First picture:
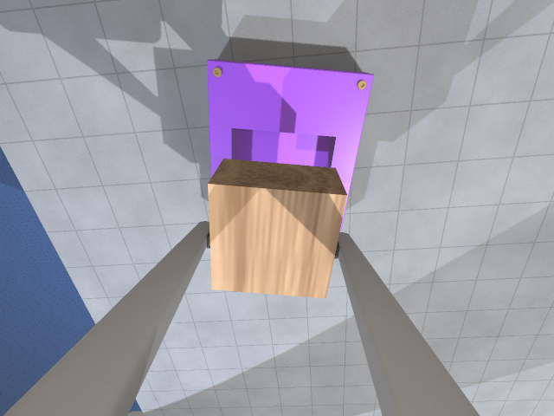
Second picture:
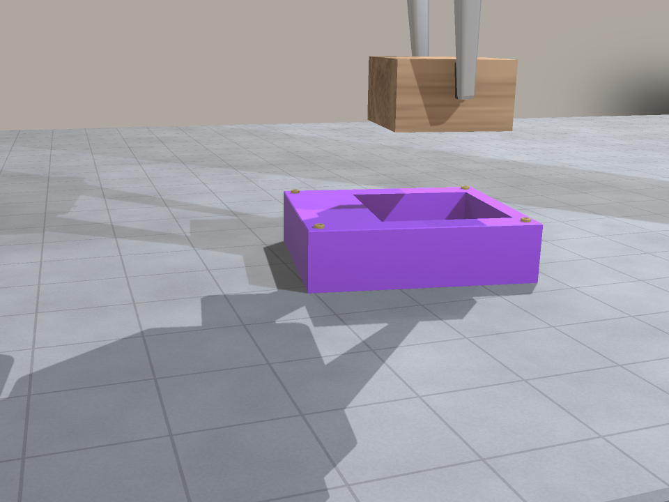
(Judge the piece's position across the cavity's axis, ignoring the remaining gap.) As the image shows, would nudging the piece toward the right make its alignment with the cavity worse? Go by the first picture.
No
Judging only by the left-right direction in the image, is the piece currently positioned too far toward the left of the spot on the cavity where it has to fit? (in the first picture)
Yes
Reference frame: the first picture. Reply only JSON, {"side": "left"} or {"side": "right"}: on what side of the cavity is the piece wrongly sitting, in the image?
{"side": "left"}
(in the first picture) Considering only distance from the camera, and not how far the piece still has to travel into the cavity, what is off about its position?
It is too far from the camera
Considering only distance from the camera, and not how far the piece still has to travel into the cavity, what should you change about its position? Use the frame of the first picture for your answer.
Move it closer to the camera
